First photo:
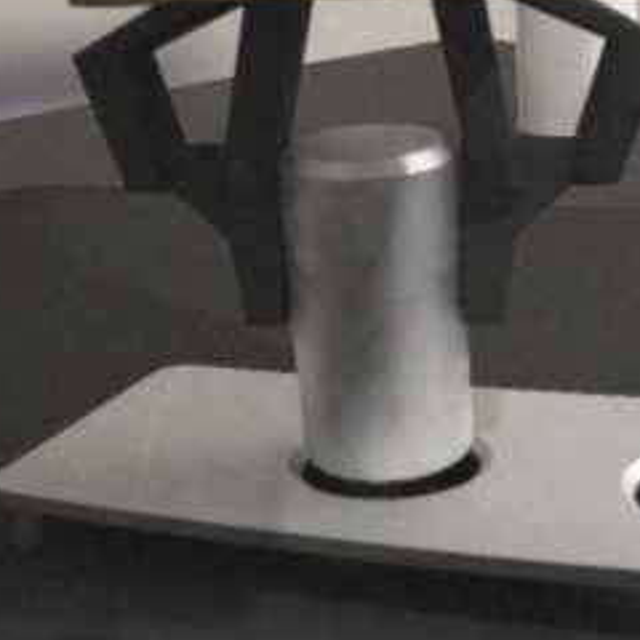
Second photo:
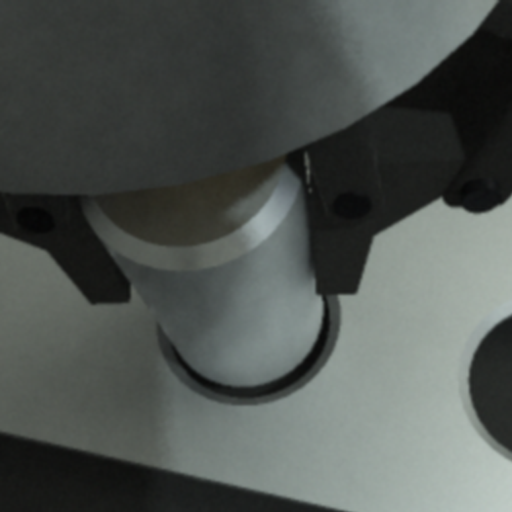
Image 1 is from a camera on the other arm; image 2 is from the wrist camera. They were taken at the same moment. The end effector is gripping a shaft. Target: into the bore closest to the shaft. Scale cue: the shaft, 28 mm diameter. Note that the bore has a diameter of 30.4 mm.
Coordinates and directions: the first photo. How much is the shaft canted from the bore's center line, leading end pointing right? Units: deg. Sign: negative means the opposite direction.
1
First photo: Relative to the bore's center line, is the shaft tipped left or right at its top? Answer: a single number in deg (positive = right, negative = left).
-1
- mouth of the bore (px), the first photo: x=390, y=457
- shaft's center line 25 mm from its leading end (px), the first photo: x=378, y=312
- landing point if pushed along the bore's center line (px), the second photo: x=247, y=318
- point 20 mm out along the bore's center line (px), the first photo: x=384, y=344
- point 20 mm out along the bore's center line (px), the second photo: x=232, y=262
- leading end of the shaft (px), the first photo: x=389, y=451
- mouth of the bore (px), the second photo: x=247, y=318
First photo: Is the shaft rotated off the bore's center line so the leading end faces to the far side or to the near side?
far side
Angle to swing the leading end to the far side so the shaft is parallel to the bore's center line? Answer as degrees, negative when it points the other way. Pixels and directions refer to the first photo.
-5
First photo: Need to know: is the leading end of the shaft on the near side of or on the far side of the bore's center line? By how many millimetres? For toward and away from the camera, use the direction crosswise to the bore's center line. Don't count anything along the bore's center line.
0.1 mm to the near side
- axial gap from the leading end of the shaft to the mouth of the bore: 1.2 mm
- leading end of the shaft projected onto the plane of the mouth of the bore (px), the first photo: x=389, y=458
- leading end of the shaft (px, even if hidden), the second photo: x=246, y=315
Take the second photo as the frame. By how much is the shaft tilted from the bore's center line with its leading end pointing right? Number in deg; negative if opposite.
2
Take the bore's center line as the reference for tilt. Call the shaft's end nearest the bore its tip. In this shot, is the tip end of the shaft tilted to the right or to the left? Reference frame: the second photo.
It's tilted to the right.
